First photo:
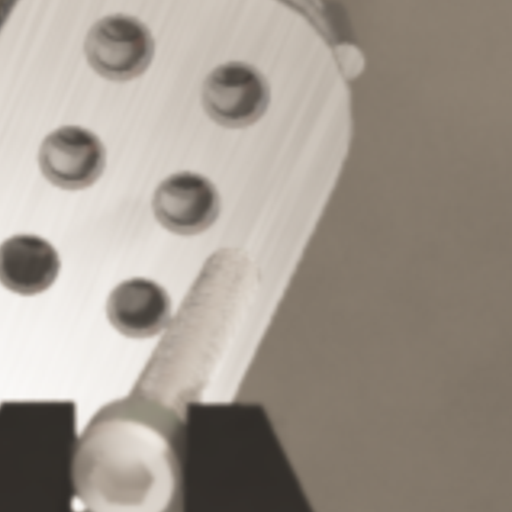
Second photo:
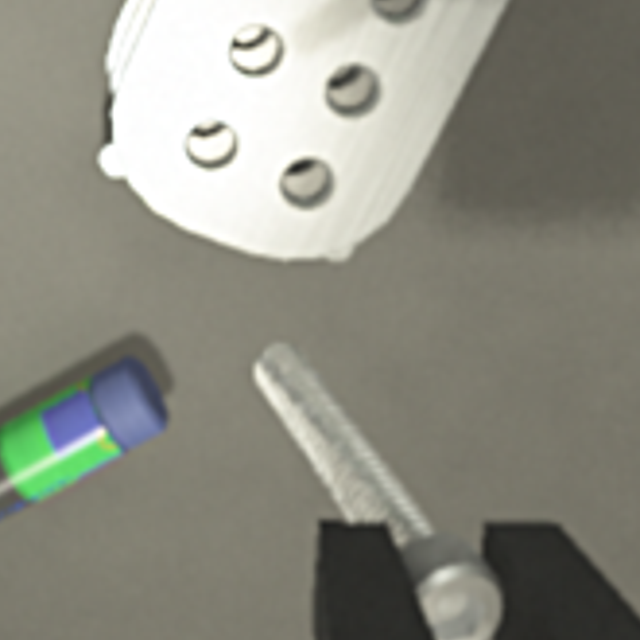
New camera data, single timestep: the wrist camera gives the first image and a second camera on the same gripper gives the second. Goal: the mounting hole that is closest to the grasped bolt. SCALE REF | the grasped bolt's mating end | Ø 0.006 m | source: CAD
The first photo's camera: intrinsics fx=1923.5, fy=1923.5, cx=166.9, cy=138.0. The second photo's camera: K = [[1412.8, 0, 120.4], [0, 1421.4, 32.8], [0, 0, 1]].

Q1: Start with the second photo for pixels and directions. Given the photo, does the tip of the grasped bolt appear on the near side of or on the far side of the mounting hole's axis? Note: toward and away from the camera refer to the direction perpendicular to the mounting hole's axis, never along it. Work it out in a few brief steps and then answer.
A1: The second photo: leading end at (278, 364), mounting hole at (211, 145)
The first photo: leading end at (232, 273), mounting hole at (235, 95)
Let g be the gap along the axis, d the offset away from the second photo's camera, and s the offset to the right in the second photo
s ≈ 1.8 mm
In the second photo it looks 25.4 mm out along the axis: 0.37 g + 0.93 d - 0.01 s = 25.4
In the first photo it looks 17.5 mm out along the axis: 0.29 g - 0.95 d + 0.14 s = 17.5
Solving: g = 64.7 mm, d = 1.6 mm
Answer: Far side
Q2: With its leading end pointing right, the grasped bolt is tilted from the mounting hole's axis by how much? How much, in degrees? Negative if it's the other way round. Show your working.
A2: Leading end at (278, 364)
30 mm back along its center line: (391, 524)
If it were straight, that would be at (319, 531)
The difference has a component of 71.9 px right
At about 10.9 px/mm, that's 71.9 / 10.9 = 6.6 mm
Its rear end leans asin(6.6 / 30) = 13° that way, so its leading end points left
Answer: -13
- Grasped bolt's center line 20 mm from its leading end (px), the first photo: (187, 356)
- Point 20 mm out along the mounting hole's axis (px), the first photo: (240, 142)
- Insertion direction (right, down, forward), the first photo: [0.01, -0.31, 0.95]
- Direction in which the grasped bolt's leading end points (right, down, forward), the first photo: [0.23, -0.31, 0.92]
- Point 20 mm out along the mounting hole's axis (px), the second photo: (223, 195)
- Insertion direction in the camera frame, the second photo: [-0.02, -0.28, 0.96]
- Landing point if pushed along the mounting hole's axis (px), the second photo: (225, 152)
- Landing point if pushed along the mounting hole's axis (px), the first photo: (219, 86)
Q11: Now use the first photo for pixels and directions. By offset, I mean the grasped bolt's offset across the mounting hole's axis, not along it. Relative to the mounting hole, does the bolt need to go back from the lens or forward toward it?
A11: Back from the lens, 1.4 mm.
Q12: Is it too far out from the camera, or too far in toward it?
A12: Too far in toward the camera, 1.4 mm.
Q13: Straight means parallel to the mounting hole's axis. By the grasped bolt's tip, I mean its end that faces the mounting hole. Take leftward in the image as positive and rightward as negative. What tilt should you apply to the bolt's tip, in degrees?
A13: 13°
